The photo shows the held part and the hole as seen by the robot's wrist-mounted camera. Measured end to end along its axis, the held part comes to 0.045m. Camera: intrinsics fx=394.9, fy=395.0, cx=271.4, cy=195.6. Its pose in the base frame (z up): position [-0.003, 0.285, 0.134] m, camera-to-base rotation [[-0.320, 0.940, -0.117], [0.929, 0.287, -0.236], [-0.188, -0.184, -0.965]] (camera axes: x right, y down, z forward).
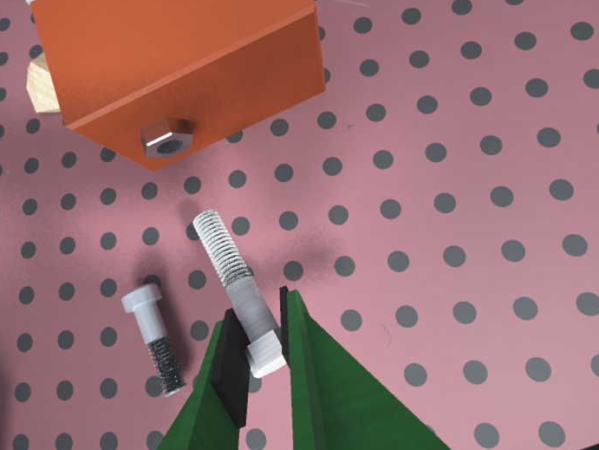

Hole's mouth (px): (170, 147)
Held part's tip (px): (205, 218)
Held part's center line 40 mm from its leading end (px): (271, 345)
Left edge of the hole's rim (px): (156, 151)
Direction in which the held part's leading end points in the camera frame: [-0.48, -0.76, 0.45]
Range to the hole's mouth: 12.6 cm
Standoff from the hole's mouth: 25.4 mm
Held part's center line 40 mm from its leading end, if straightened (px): (255, 355)
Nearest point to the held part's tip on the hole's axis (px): (196, 222)
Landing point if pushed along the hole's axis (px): (177, 142)
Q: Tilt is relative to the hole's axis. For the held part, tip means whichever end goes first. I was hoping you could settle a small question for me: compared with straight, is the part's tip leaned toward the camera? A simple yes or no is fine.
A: No
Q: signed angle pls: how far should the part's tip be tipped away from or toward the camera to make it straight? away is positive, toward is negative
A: -14°
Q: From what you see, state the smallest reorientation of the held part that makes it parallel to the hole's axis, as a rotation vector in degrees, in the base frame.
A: [-8, 9, -10]
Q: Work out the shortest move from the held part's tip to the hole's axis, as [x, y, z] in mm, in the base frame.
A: [2.0, -2.3, -0.7]
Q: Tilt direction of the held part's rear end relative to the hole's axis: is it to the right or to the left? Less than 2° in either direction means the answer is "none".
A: Right
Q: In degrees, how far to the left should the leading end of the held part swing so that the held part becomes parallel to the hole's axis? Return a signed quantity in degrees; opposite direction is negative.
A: -6
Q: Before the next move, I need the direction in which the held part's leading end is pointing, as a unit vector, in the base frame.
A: [-0.61, -0.77, -0.20]
